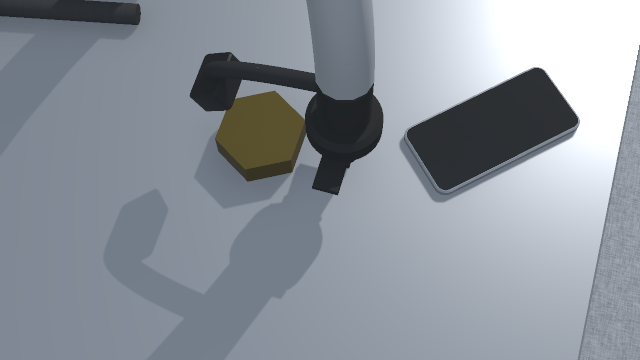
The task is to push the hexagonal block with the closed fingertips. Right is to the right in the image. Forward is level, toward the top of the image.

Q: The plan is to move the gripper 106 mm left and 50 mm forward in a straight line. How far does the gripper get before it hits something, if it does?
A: About 33 mm
